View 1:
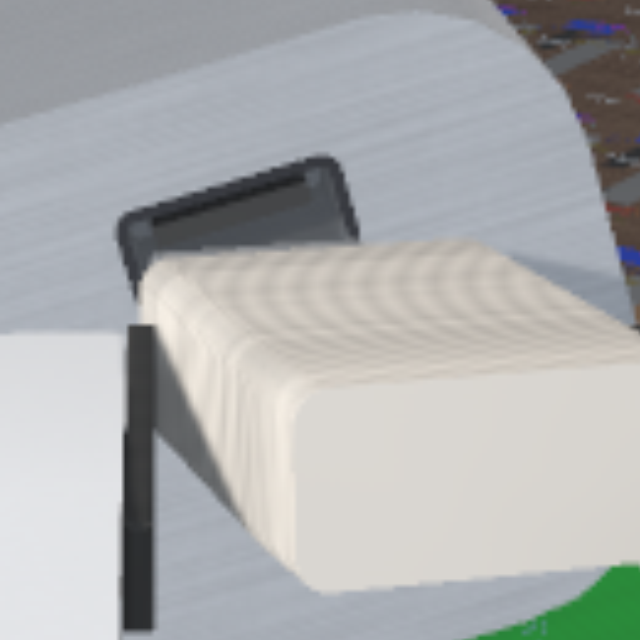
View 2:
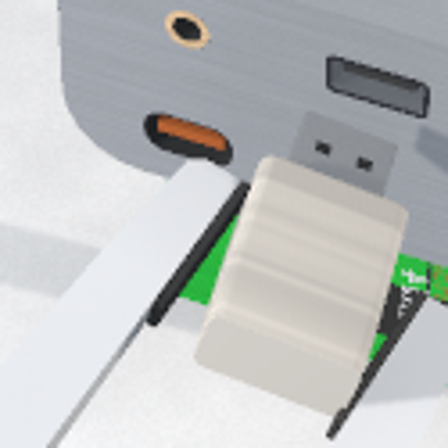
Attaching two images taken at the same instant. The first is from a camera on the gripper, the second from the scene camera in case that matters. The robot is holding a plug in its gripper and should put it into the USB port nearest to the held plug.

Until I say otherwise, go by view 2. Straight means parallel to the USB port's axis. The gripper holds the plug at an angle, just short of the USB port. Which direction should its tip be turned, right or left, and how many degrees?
Right, 9 degrees

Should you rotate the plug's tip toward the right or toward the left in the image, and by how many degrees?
Toward the right, 9°

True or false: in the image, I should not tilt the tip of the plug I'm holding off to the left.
True

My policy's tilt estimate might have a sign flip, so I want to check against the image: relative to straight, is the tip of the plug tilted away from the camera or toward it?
The tip is tilted away from the camera.

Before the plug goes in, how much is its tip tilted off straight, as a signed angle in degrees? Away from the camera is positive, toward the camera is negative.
+7°

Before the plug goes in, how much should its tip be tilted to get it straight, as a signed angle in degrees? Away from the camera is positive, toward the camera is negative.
-7°

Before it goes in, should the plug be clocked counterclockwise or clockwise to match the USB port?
counterclockwise
